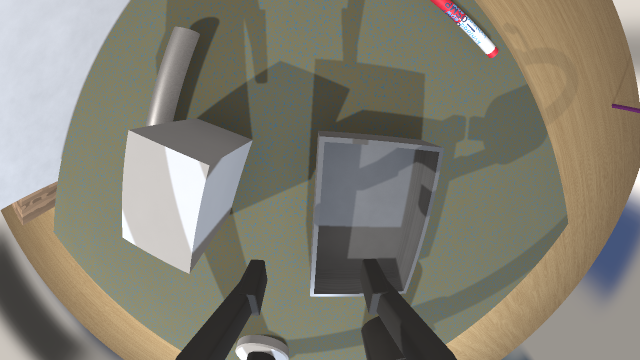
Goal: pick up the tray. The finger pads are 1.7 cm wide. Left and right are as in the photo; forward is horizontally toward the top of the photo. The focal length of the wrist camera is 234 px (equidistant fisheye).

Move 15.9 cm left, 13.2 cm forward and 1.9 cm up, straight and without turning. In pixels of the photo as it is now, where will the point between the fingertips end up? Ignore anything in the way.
[78, 97]

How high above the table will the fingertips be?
11.3 cm

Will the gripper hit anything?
Yes.
